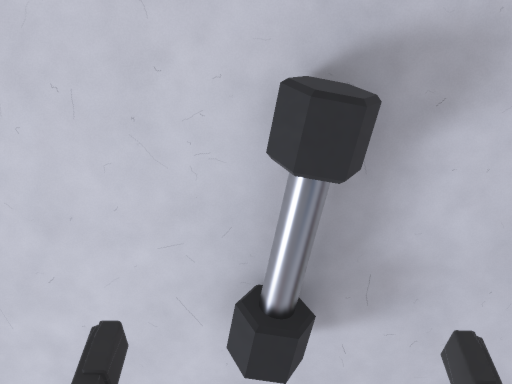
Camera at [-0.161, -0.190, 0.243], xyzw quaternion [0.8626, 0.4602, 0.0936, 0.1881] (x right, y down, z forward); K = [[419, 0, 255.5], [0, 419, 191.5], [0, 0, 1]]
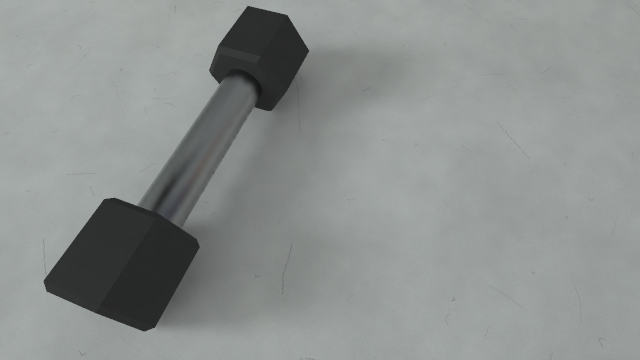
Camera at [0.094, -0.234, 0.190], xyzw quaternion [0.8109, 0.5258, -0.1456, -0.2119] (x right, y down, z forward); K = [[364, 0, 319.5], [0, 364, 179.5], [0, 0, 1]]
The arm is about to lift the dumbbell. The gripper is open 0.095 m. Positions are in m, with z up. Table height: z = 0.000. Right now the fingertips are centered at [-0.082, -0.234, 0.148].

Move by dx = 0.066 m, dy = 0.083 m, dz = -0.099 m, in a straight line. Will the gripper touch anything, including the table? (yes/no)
no

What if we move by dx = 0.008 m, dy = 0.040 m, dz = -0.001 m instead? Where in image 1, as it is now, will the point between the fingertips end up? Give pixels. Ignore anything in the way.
[420, 293]

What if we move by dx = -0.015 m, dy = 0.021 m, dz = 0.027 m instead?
[339, 343]

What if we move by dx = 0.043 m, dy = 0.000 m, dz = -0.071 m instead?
[325, 287]

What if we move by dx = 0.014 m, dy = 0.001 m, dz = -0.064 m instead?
[297, 252]

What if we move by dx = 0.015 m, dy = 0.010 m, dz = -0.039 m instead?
[323, 277]

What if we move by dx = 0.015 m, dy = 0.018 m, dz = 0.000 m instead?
[362, 345]

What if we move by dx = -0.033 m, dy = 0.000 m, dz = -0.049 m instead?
[232, 186]
